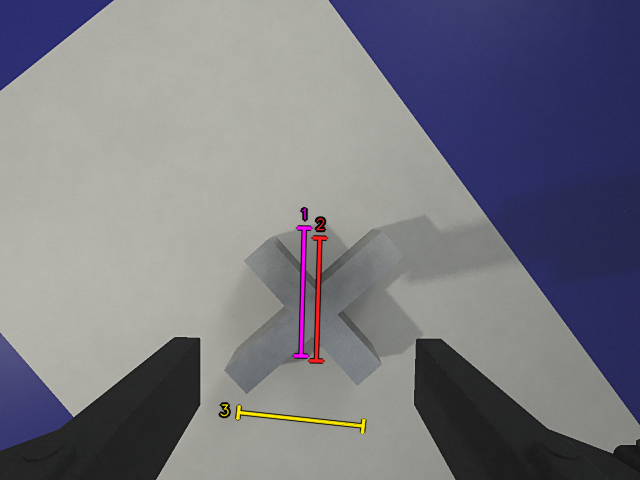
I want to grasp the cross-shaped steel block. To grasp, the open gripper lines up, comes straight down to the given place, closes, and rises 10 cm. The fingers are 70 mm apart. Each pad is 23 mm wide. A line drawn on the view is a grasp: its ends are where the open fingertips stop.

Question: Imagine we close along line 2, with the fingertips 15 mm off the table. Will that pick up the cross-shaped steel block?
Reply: Yes
